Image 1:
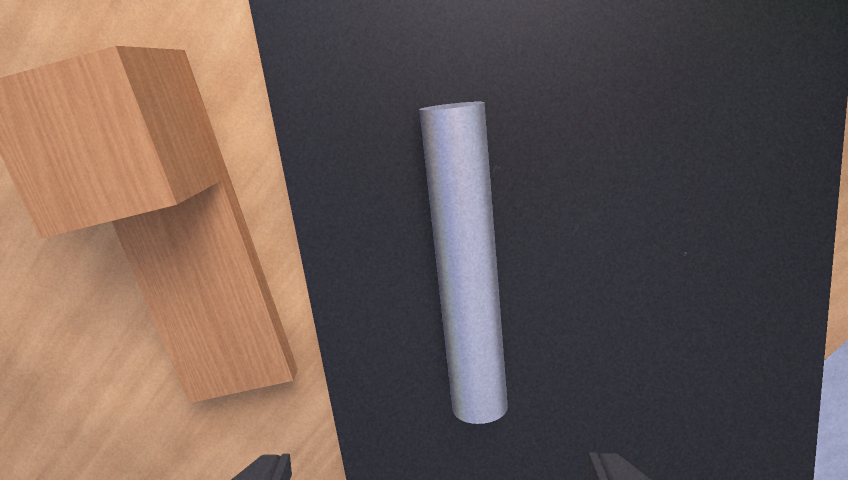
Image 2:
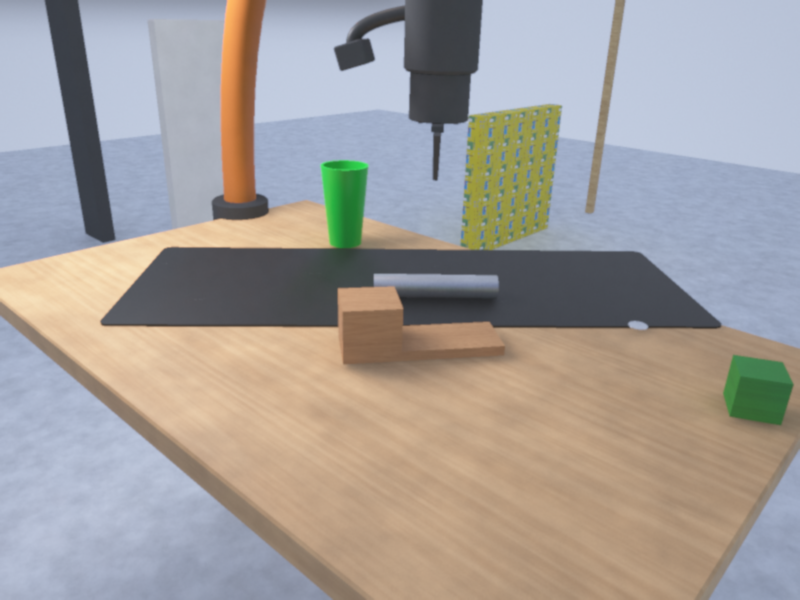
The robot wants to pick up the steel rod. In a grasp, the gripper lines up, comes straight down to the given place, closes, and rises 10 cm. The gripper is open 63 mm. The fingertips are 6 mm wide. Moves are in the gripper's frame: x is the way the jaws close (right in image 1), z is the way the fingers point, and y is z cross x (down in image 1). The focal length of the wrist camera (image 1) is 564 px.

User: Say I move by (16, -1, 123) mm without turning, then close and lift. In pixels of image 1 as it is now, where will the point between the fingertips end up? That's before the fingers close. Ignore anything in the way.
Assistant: (473, 264)

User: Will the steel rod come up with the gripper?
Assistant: No.

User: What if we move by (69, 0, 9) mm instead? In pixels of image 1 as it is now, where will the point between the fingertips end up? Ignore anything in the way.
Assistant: (741, 434)

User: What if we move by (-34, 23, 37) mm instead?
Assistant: (319, 443)

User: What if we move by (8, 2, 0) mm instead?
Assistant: (477, 470)

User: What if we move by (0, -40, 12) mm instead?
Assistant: (436, 267)

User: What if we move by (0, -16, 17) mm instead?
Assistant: (437, 357)
